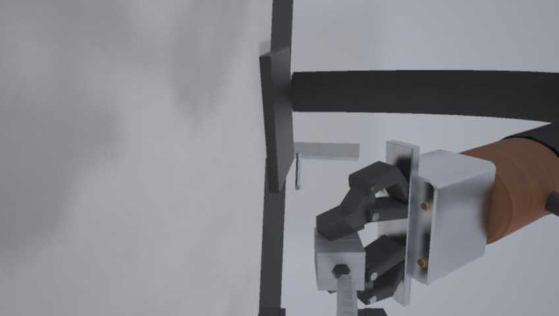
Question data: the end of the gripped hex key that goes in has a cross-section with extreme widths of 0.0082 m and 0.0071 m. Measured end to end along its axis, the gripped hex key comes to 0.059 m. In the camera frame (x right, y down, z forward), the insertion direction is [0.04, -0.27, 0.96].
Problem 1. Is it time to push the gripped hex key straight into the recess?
No. Swing the gripped hex key's tail end 7° to the right and 7° away from the viewer, pivoting on its tip. Move the gripped hex key 1.4 mm to the left and 2.3 mm toward the viewer. Then slide it straight in.
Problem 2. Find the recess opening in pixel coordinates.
(341, 271)
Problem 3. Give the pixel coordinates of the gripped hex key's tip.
(346, 281)
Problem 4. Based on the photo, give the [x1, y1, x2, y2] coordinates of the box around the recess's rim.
[332, 264, 350, 278]
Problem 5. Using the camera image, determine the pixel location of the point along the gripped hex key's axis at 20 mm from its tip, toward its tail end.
(347, 309)
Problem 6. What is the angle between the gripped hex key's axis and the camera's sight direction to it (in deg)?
31°
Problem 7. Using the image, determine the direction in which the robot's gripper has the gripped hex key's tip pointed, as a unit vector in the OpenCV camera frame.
[0.18, -0.18, 0.97]
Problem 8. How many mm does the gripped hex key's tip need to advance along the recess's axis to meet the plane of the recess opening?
4.2 mm
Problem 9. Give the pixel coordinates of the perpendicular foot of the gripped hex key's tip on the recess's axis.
(342, 277)
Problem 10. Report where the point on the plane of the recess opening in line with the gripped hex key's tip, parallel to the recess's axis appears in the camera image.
(345, 275)
